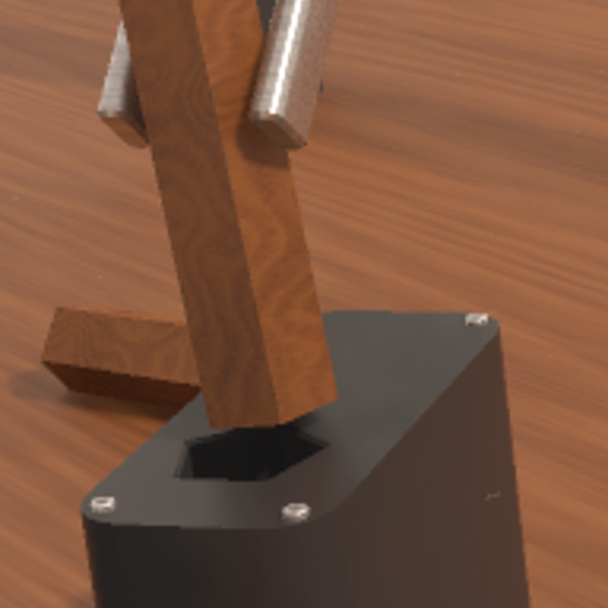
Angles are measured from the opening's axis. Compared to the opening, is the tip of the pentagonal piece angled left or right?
Right.
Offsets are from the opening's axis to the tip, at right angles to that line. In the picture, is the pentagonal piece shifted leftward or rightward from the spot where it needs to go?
It's shifted rightward.
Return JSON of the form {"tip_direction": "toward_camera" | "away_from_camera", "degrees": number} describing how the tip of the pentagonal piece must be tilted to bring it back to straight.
{"tip_direction": "away_from_camera", "degrees": 6}
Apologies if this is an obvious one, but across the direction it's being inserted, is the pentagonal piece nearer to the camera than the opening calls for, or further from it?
further
